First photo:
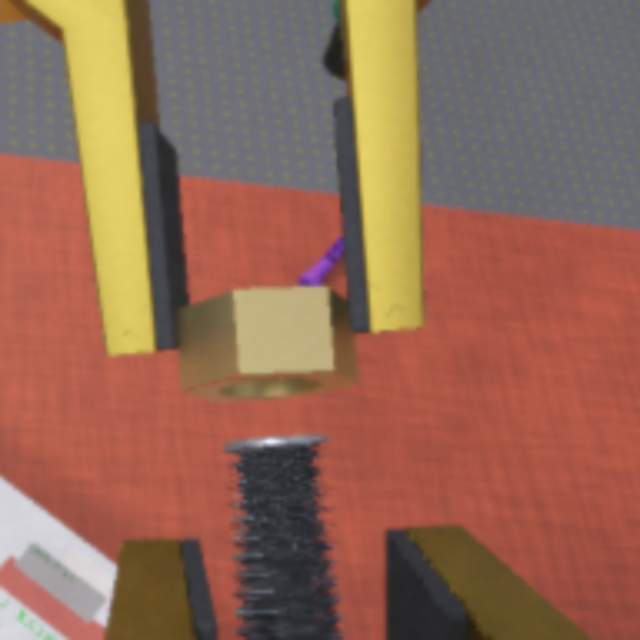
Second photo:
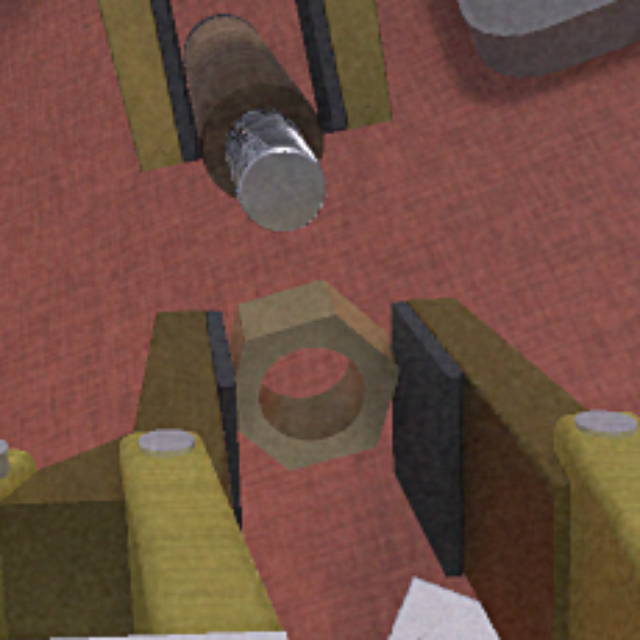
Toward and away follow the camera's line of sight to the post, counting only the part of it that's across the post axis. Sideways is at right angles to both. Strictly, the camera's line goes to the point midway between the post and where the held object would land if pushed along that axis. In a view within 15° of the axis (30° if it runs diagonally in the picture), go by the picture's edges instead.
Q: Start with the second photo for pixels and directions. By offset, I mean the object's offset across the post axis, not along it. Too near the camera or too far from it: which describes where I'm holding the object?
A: Too far from it.

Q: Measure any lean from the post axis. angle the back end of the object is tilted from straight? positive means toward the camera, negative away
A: -5°
